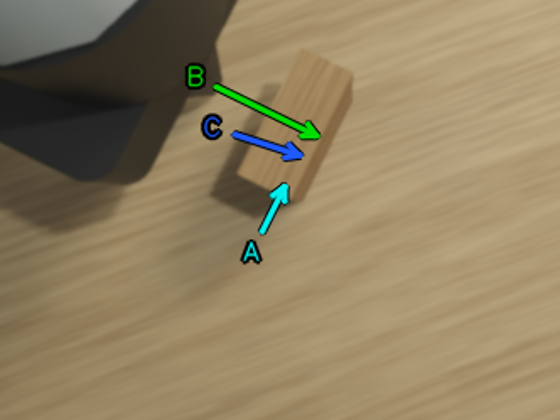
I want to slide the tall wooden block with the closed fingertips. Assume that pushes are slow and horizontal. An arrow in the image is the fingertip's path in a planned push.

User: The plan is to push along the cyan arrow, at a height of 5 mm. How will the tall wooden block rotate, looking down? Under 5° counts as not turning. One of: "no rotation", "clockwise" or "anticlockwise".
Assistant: no rotation
